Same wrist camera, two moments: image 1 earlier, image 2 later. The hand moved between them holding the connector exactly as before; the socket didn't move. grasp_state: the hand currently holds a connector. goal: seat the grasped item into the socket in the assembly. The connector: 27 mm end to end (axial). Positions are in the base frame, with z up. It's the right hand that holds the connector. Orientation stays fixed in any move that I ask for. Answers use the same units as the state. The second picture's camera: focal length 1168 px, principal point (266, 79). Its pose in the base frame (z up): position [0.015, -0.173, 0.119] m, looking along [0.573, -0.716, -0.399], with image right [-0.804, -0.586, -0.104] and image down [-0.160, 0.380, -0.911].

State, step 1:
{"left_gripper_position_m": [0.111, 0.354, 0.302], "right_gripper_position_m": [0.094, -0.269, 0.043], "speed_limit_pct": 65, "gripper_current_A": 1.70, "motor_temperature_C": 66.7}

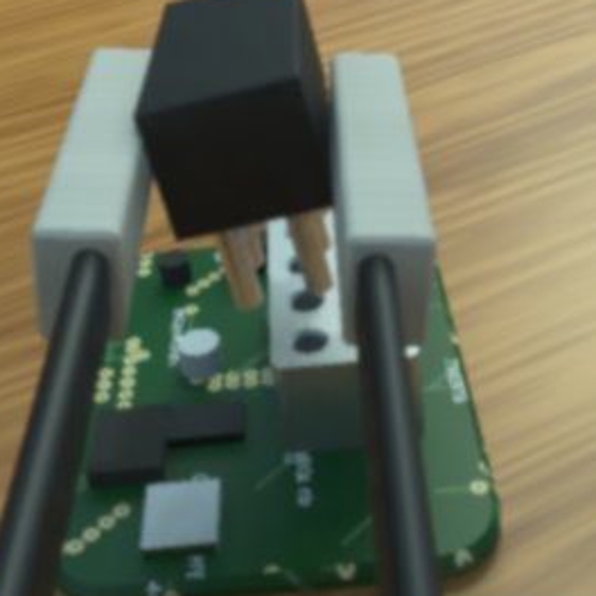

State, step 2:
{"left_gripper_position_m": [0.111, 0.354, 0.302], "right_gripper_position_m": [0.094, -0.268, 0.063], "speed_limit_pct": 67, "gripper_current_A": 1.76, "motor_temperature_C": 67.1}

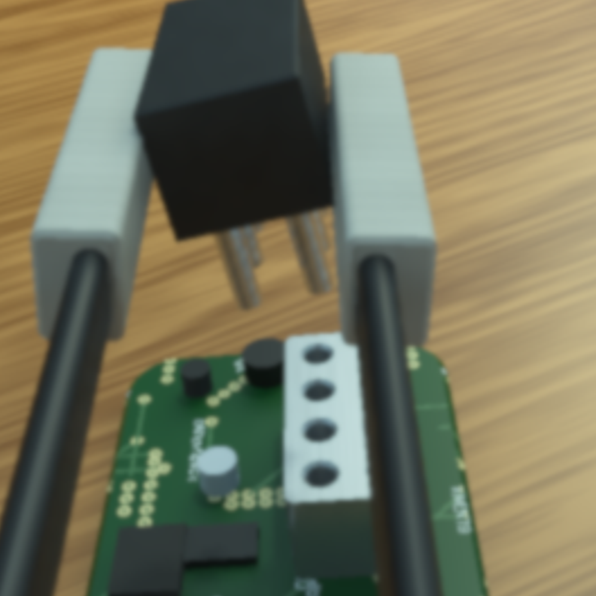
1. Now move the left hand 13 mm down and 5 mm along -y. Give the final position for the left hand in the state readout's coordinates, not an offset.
[0.111, 0.349, 0.289]
